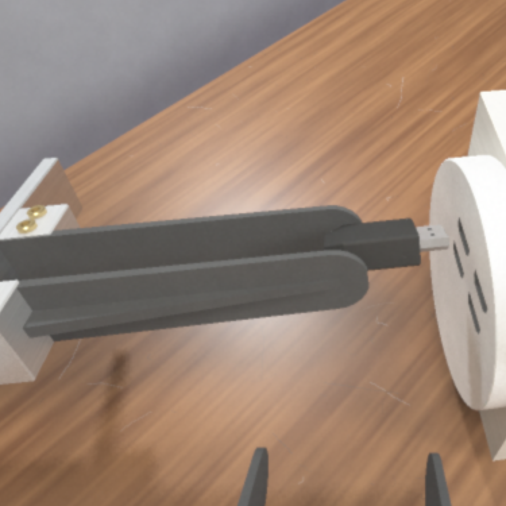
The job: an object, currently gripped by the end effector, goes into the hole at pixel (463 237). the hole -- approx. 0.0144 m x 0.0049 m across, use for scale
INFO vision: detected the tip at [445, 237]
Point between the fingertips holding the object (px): [365, 253]
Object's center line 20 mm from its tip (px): [381, 244]
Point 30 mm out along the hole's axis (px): [371, 247]
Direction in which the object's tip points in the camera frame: [0.99, -0.10, 0.01]
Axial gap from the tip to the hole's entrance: 7.2 mm
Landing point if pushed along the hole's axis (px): [467, 235]

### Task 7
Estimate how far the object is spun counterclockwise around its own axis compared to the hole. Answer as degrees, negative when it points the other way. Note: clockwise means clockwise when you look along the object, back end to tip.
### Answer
34

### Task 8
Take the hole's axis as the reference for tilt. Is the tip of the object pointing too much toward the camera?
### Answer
Yes

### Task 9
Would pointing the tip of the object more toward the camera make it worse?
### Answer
Yes

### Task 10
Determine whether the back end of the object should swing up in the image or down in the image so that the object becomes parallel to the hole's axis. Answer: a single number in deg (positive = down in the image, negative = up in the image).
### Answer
0
